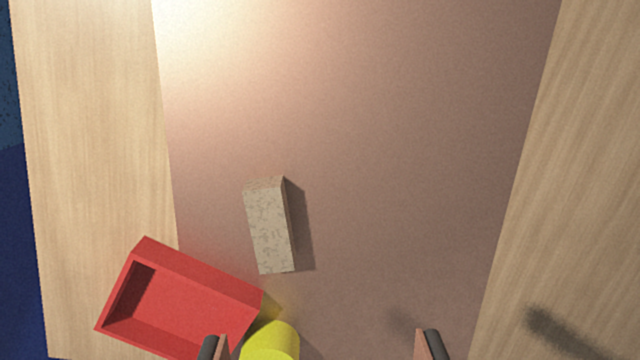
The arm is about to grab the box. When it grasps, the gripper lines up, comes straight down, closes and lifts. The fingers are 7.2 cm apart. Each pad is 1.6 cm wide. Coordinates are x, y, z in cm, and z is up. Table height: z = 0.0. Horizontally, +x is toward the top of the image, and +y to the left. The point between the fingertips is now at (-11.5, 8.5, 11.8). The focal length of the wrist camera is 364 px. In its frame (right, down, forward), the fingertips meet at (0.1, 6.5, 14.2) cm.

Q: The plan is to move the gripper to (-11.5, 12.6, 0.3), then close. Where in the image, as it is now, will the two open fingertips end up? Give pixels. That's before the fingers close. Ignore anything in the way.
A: (205, 214) and (311, 212)

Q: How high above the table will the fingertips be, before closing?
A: 0.3 cm

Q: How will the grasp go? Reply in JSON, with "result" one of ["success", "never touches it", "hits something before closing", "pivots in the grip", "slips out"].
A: {"result": "success"}
